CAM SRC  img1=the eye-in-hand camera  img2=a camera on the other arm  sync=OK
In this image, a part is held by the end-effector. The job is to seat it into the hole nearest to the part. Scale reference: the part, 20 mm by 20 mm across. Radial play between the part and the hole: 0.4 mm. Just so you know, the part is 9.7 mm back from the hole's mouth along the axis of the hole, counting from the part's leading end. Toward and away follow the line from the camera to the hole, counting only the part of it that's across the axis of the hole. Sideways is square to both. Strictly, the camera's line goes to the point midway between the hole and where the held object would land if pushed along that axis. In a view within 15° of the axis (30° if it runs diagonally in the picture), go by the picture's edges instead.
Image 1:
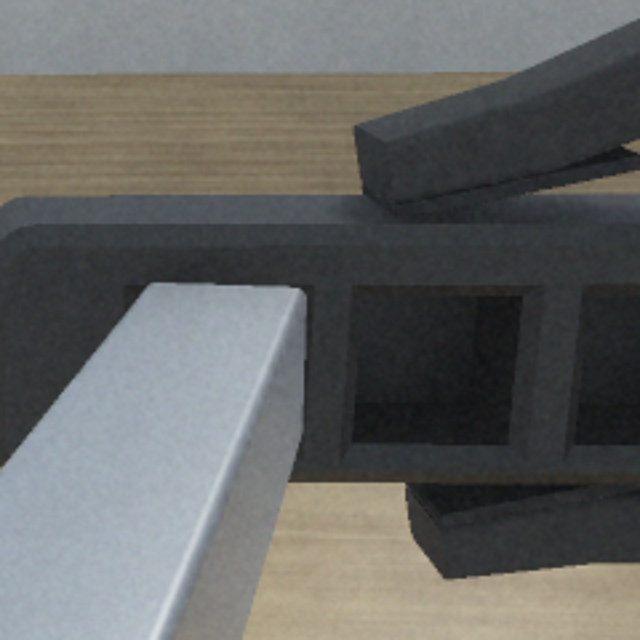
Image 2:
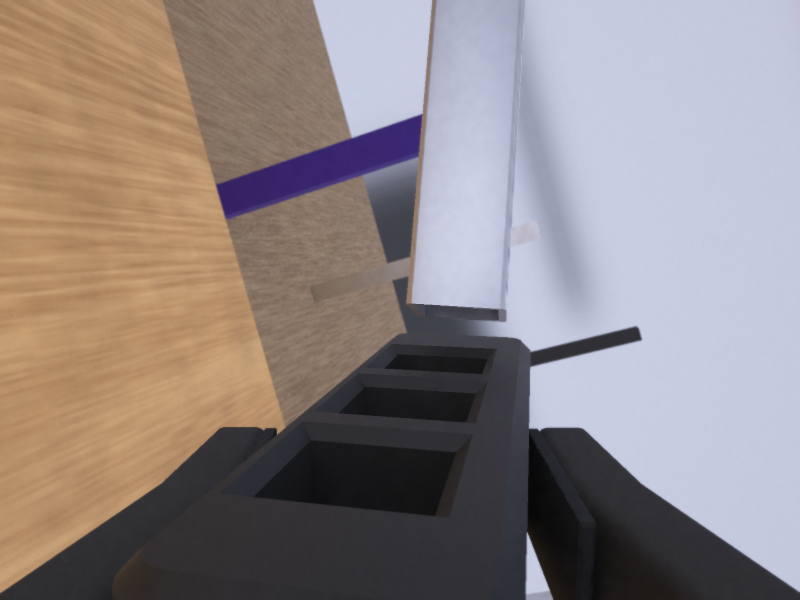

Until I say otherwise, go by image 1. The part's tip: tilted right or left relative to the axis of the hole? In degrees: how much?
Right, 14°
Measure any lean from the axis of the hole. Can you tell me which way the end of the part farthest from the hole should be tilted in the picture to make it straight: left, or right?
Right
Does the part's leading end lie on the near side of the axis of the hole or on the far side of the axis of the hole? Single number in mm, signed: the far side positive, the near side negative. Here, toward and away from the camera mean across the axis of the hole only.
-4.5
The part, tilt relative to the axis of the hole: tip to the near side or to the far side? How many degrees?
Far side, 9°
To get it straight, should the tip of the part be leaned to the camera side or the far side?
Lean it 9° to the camera side.
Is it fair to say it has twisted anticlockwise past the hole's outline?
Yes
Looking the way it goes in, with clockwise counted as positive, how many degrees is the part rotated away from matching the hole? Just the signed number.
-2
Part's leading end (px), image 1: [223, 362]
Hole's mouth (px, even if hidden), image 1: [215, 375]
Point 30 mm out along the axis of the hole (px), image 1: [255, 451]
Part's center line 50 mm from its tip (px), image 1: [157, 491]
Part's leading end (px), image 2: [458, 313]
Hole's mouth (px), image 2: [435, 357]
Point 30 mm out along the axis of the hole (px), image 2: [437, 217]
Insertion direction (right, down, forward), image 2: [-0.01, 0.99, 0.13]
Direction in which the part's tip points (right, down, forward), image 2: [-0.09, 0.99, -0.15]
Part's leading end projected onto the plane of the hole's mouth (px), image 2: [458, 358]
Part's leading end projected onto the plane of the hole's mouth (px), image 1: [211, 340]
